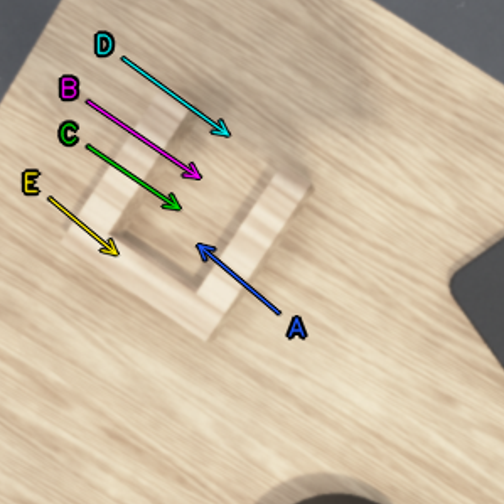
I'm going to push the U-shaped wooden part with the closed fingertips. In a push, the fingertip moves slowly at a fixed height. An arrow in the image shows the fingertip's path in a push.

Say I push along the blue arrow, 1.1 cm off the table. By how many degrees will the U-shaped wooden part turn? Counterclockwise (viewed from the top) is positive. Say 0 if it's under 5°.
0
